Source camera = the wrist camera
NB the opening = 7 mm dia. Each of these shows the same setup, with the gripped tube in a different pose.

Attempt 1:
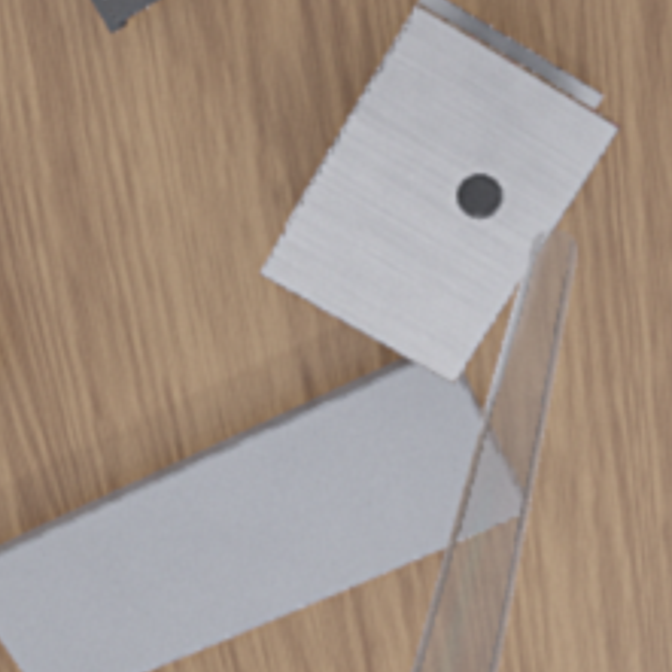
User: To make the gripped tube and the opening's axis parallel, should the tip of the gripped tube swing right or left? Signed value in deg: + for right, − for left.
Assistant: -8

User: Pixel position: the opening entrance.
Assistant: (479, 196)

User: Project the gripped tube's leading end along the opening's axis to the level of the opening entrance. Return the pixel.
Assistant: (543, 198)

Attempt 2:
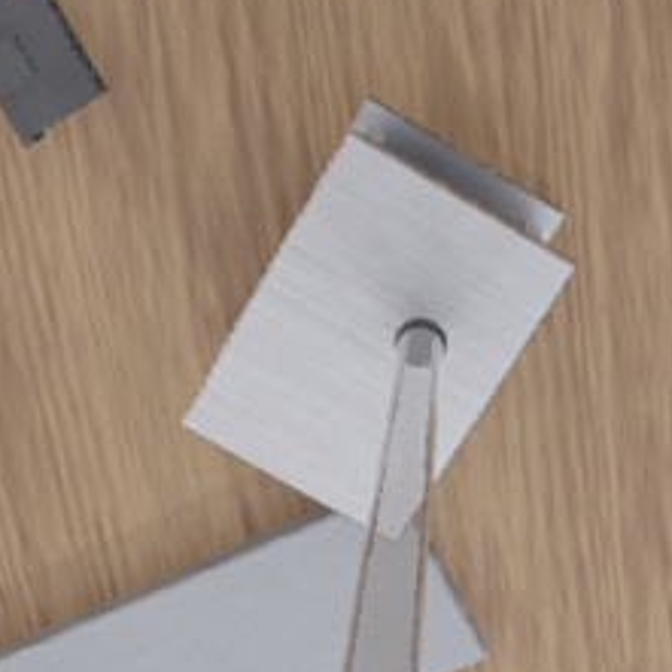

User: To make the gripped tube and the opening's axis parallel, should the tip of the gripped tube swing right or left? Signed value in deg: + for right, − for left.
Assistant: 0

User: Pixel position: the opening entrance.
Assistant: (420, 343)

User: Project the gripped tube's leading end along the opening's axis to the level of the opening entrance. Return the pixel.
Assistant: (420, 345)

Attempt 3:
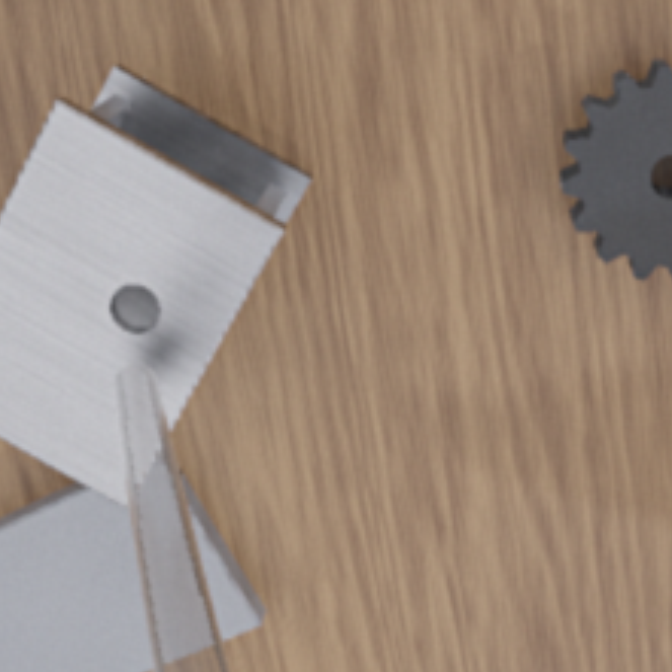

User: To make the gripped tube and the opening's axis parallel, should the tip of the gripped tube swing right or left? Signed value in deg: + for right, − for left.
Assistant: +17

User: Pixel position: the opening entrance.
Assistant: (135, 309)

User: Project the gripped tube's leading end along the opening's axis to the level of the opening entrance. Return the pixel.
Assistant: (146, 370)

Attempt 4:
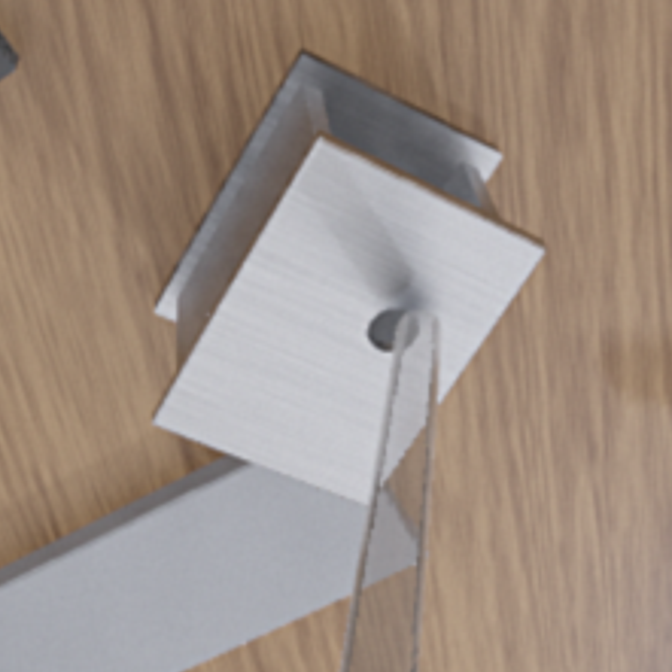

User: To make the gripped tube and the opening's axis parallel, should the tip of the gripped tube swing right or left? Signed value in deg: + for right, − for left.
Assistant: -8

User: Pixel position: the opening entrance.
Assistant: (393, 330)

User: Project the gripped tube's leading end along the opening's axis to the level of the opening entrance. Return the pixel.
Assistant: (416, 319)

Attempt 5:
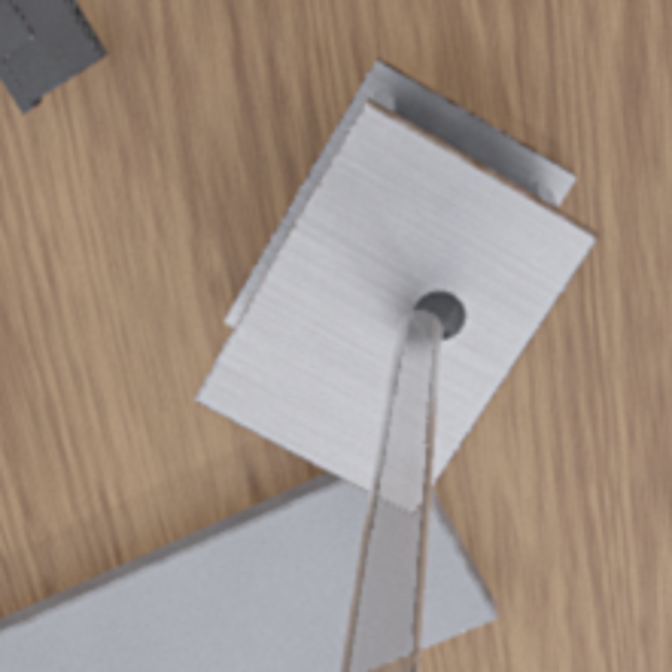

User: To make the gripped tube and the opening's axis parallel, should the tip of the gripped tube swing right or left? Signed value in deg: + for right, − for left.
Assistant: -2

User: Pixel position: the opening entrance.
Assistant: (439, 315)

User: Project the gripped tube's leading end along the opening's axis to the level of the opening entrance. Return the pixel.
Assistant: (419, 330)

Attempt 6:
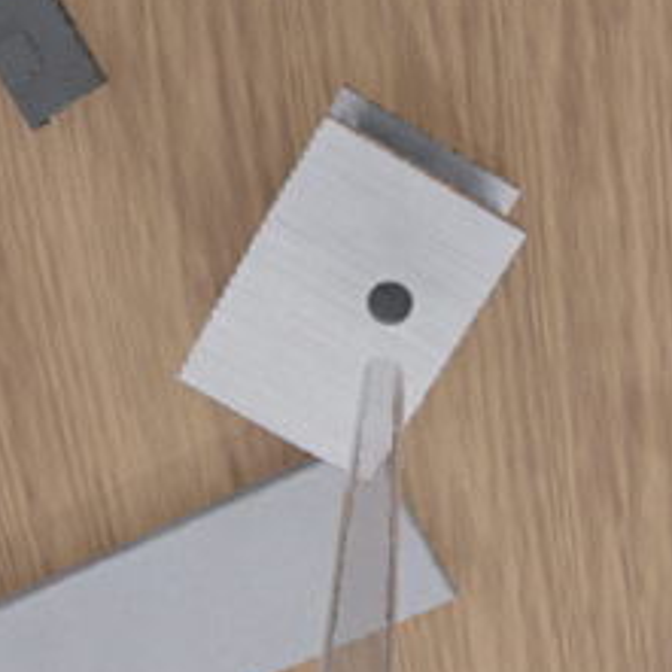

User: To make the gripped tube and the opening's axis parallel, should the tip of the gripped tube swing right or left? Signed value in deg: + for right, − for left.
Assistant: +1

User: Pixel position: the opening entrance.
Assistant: (389, 303)

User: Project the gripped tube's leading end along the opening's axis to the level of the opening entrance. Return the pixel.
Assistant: (390, 322)
